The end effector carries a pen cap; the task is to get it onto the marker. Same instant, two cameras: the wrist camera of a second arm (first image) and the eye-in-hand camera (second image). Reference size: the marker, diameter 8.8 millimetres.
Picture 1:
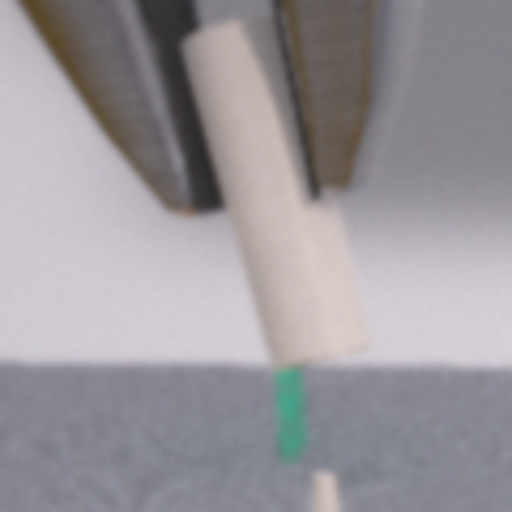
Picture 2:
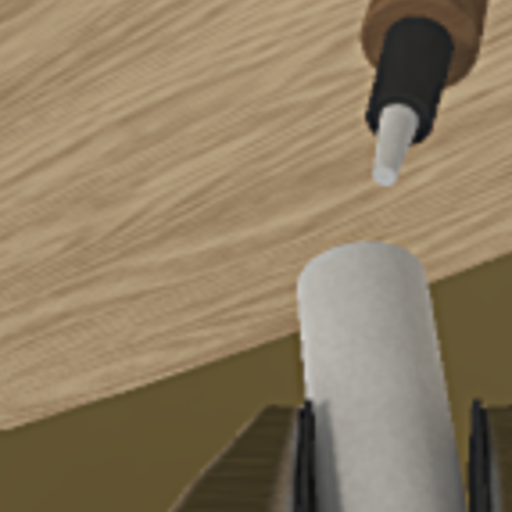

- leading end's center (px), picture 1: (323, 359)
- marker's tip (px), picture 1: (323, 475)
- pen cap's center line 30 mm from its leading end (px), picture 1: (255, 105)
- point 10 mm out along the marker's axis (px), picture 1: (319, 397)
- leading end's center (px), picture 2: (361, 281)
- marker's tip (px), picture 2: (384, 176)
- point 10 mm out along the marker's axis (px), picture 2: (368, 238)
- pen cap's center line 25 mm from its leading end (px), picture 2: (389, 493)
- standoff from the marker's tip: 14.3 mm
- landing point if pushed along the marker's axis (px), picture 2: (385, 190)
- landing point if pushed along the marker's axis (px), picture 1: (329, 471)
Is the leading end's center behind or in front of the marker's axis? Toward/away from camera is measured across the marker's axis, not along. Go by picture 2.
behind
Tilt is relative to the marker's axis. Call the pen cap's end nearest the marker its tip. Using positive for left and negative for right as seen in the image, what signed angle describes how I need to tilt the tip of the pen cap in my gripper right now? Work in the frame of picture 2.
-17°
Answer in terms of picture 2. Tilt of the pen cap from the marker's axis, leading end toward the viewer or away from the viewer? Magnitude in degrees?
toward, 3°
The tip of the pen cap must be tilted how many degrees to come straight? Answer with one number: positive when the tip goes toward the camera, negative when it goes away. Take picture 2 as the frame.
-3°
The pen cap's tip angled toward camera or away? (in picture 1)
toward
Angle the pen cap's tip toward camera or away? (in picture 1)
away
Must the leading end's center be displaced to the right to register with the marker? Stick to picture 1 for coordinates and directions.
no
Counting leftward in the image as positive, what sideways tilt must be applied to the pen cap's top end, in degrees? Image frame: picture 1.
-13°
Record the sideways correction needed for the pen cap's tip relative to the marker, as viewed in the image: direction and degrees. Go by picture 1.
Left, 13°
